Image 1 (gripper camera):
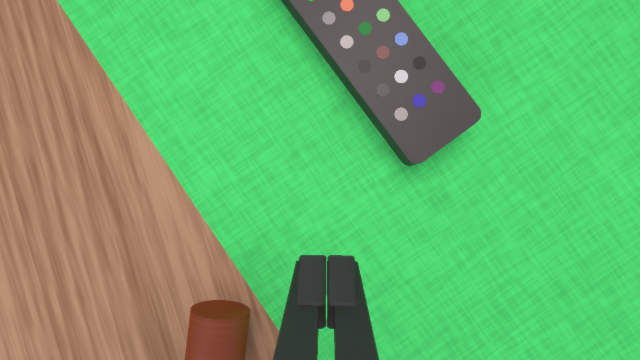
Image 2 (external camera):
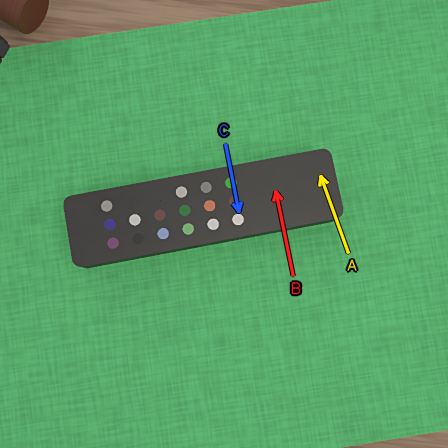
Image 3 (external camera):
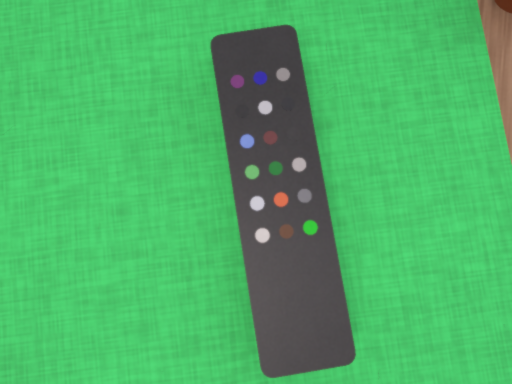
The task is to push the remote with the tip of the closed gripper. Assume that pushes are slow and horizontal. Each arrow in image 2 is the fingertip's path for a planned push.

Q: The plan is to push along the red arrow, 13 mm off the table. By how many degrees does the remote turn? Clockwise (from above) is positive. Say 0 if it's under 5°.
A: -21
